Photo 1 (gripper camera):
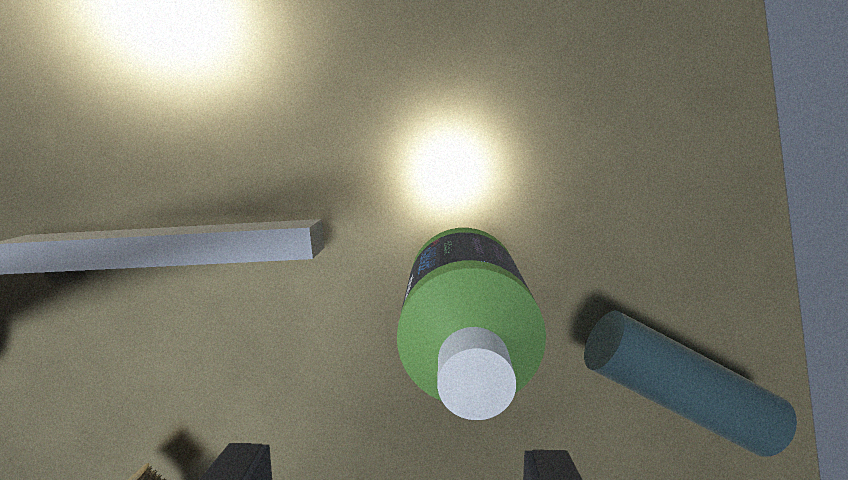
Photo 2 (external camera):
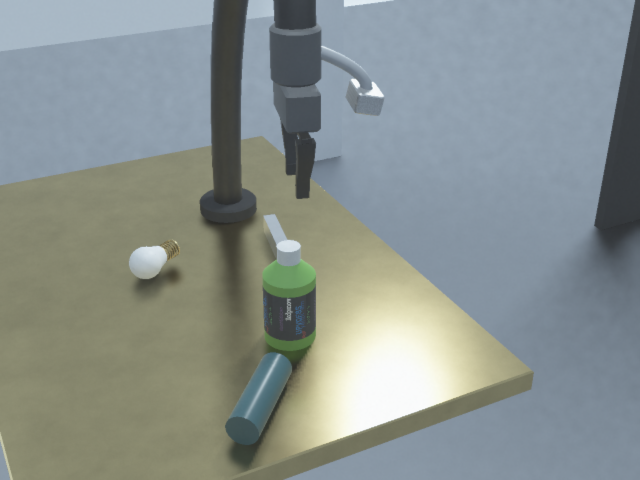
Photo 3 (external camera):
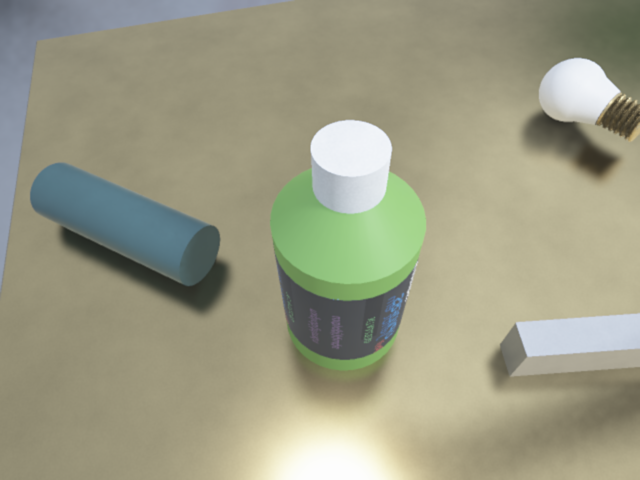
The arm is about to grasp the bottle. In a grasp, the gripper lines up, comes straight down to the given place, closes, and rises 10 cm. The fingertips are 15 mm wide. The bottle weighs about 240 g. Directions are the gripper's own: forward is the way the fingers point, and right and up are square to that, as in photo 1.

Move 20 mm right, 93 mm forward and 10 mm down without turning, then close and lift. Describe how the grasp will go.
It's held firmly, and lifts cleanly.
